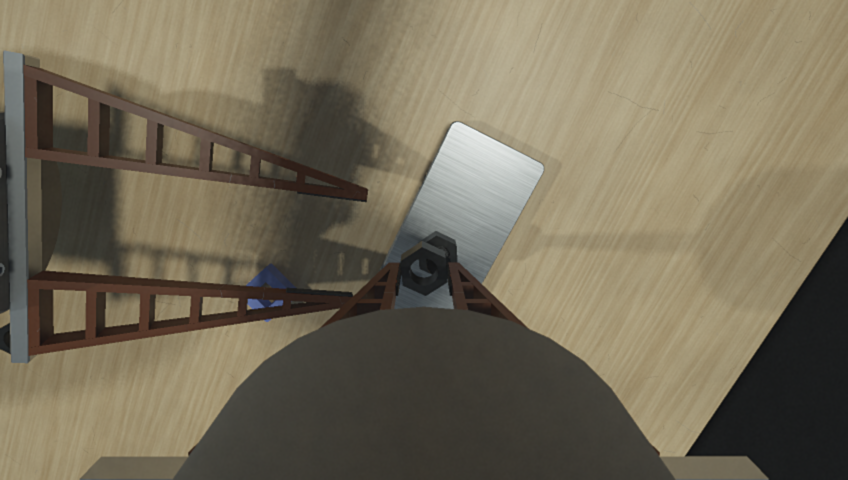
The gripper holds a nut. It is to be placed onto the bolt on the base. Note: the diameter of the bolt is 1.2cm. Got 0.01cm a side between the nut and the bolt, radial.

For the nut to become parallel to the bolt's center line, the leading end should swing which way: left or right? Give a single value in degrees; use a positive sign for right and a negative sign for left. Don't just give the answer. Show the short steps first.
Leading end at (423, 264)
10 mm back along its center line: (423, 271)
If it were straight, that would be at (423, 271)
The difference has a component of 0.0 px right
At about 2.35 px/mm, that's 0.0 / 2.35 = 0.0 mm
Its back end leans asin(0.0 / 10) = 0° that way
=> 0
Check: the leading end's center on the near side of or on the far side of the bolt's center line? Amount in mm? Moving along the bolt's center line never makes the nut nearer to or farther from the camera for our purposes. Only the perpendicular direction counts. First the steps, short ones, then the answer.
Leading end at (423, 264), bolt at (438, 265)
Gap along the axis ≈ 8.6 mm
Pushed straight on, it lands at (423, 258)
Its miss has a component of 7.1 px to the near side
Scale that way ≈ 2.04 px/mm
Offset = 7.1 / 2.04 = 3.5 mm
=> 3.5 mm to the near side
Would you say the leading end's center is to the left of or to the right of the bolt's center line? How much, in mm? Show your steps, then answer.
Leading end at (423, 264), bolt at (438, 265)
Gap along the axis ≈ 8.6 mm
Pushed straight on, it lands at (423, 258)
Its miss has a component of 14.4 px left
Scale that way ≈ 2.14 px/mm
Offset = 14.4 / 2.14 = 6.7 mm
=> 6.7 mm left
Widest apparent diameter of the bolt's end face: 25 px
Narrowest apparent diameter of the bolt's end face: 23 px
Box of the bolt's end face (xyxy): [426, 253, 450, 276]
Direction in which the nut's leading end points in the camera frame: [0.00, -0.26, 0.97]
